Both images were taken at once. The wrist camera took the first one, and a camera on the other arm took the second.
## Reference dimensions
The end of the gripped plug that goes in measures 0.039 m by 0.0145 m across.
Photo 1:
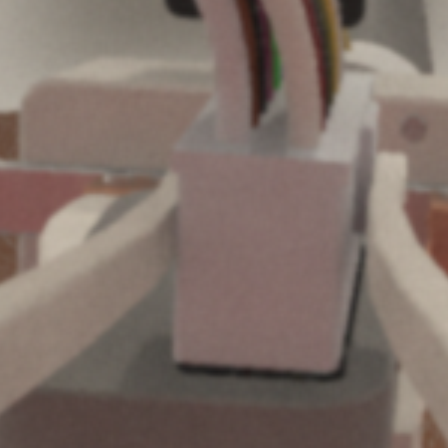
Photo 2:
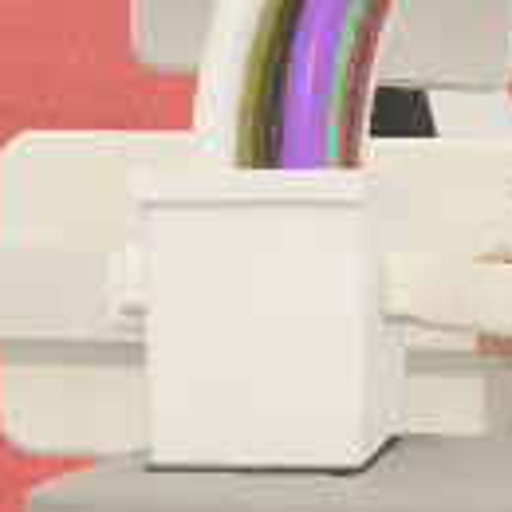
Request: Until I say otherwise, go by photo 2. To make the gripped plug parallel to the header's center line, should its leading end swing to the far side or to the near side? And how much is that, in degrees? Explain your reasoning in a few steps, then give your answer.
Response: If it were straight, the gripped plug would be seen about 86° from end-on
It's seen about 85° from end-on
Its tail end leans 86 - 85 = 1° to the near side, so its leading end points to the far side
Final answer: 1° to the near side

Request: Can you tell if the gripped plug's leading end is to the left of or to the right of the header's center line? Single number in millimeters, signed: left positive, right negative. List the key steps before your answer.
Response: Leading end at (291, 441), header at (284, 452)
Gap along the axis ≈ 0.7 mm
Pushed straight in, it lands at (291, 451)
Its miss has a component of 7.3 px right
Scale that way ≈ 13.4 px/mm
Offset = 7.3 / 13.4 = 0.5 mm
Final answer: -0.5

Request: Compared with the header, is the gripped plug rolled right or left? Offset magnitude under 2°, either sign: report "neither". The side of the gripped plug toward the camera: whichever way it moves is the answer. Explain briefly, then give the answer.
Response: Across its leading end, its midline runs from (196, 441) to (388, 441)
Matched to the header, that would run from (196, 441) to (388, 441)
So it's rolled about 0°
Final answer: neither

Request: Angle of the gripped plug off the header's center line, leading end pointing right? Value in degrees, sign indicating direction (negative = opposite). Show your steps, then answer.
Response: Leading end at (291, 441)
10 mm back along its center line: (289, 306)
If it were straight, that would be at (292, 306)
The difference has a component of 2.7 px left
At about 13.51 px/mm, that's 2.7 / 13.51 = 0.2 mm
Its tail end leans asin(0.2 / 10) = 1° that way, so its leading end points right
Final answer: 1

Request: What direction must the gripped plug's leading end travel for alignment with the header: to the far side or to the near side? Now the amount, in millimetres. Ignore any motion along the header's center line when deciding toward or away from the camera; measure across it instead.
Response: 1.1 mm to the near side

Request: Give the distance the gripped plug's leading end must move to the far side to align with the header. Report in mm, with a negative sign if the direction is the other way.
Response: -1.1
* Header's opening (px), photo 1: (282, 300)
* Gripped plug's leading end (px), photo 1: (277, 297)
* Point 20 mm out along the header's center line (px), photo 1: (287, 104)
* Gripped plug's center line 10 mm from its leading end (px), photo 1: (281, 199)
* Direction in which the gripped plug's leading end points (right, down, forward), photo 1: [-0.07, 0.97, 0.25]
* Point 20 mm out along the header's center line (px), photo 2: (285, 178)
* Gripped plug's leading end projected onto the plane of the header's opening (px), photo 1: (277, 304)

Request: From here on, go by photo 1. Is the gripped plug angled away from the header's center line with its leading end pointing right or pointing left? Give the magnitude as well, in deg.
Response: 1° left

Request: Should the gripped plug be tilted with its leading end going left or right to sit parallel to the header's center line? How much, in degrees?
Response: 1° right
